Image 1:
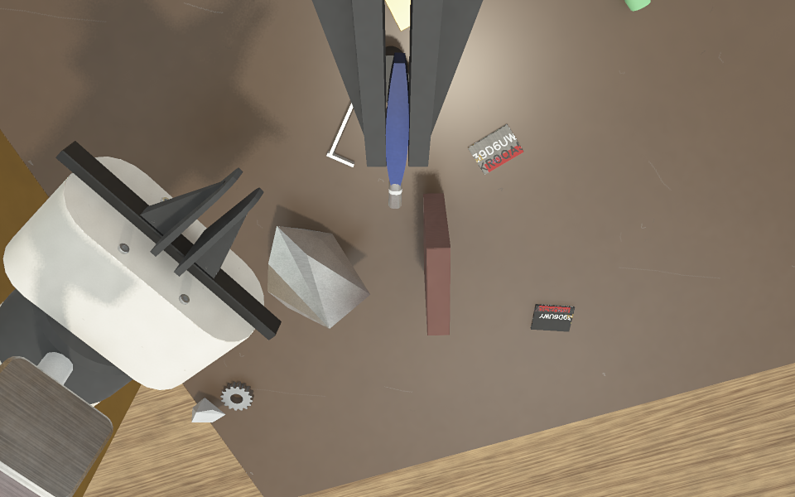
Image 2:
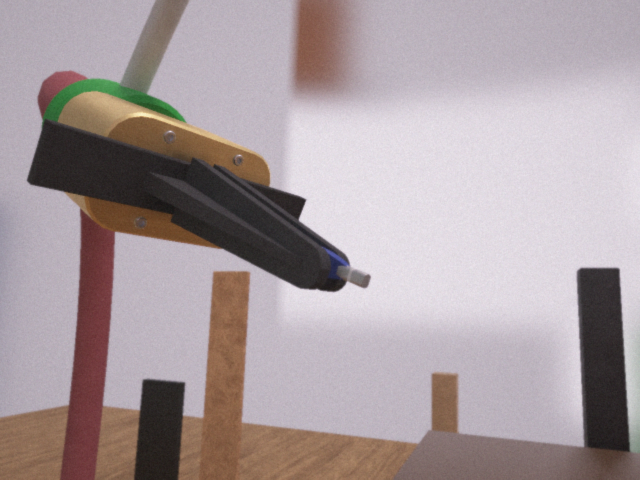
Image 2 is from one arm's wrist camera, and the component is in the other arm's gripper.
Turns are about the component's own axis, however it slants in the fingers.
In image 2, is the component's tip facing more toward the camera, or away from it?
toward
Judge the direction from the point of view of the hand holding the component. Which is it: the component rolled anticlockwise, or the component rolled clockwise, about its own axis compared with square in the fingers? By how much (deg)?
1° clockwise
